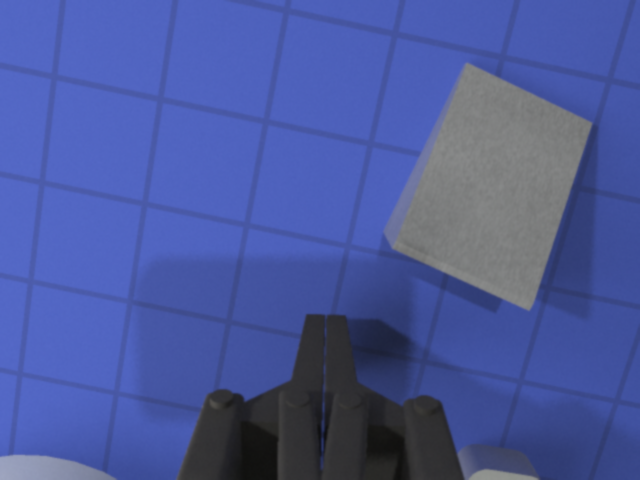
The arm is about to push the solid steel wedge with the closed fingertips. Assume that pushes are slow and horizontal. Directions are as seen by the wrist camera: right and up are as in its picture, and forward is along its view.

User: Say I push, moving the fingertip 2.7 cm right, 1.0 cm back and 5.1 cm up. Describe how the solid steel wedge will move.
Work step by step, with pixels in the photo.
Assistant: The push goes from (324, 351) to (431, 158).
In the photo, it goes mostly up.
The center of mass is at (480, 203).
The push's line passes left of the center of mass.
Pushing up, left of the center of mass, turns it clockwise.
Answer: It slides, and turns clockwise by about 55° (seen from above).
